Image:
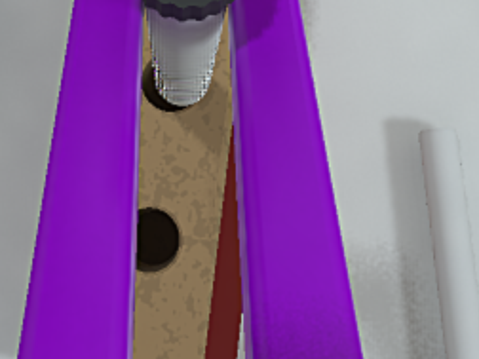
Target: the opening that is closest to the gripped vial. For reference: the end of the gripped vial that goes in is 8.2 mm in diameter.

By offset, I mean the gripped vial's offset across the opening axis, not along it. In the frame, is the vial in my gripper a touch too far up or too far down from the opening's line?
down
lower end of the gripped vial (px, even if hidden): [182, 77]
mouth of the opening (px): [170, 81]
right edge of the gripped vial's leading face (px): [207, 77]
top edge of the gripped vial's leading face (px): [182, 52]
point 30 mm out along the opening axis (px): [169, 56]
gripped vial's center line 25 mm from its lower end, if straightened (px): [183, 56]
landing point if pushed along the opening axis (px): [182, 85]
